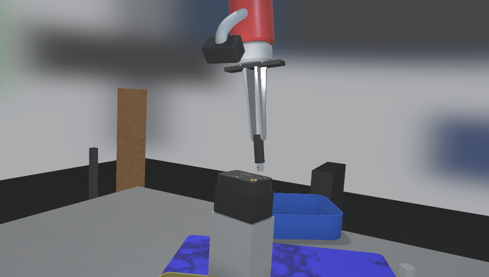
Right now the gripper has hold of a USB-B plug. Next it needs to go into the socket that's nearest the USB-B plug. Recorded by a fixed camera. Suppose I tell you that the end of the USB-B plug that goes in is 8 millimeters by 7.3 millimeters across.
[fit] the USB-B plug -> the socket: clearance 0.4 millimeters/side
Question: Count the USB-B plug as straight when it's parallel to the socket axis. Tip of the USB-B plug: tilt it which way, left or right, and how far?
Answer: 7° to the left
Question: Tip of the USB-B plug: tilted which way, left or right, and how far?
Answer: 7° to the right
